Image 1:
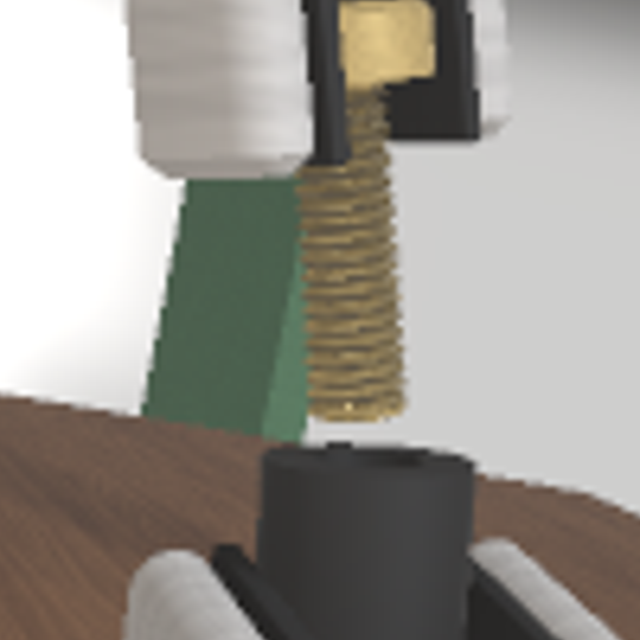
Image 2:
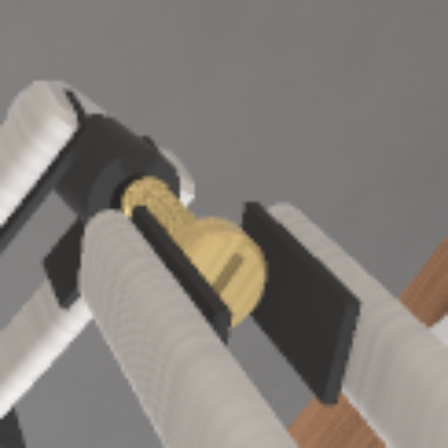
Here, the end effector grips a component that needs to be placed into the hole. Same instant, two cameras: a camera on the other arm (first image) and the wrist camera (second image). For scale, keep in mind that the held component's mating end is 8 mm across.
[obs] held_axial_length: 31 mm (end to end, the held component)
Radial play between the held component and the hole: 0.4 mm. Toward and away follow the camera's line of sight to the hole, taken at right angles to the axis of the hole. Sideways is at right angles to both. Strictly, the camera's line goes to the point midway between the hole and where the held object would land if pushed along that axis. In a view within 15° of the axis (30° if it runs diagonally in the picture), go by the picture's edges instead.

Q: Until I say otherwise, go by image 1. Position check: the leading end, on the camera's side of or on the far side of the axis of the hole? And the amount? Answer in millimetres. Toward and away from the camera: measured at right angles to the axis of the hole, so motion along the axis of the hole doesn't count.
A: Far side, 1 mm
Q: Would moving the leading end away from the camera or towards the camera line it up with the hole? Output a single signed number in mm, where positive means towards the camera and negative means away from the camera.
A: 1
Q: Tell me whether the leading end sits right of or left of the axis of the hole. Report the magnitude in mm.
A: Left, 1 mm
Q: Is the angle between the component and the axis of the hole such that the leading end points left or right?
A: Right
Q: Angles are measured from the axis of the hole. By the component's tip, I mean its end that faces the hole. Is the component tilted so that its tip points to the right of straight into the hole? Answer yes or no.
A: yes
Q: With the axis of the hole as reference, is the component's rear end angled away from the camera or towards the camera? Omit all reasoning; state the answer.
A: Towards
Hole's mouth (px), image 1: (368, 458)
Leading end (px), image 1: (357, 411)
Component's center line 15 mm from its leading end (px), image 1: (346, 214)
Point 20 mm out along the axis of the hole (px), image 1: (377, 192)
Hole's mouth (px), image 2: (134, 199)
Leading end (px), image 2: (145, 200)
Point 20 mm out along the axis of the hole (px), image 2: (193, 252)
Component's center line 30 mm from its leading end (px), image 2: (215, 285)
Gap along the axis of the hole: 3 mm
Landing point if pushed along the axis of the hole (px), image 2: (136, 192)
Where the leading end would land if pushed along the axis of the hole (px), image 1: (355, 456)
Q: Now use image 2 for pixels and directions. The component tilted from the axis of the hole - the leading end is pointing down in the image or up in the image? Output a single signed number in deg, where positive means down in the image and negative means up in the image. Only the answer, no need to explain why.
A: -4
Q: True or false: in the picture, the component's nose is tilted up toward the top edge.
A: True
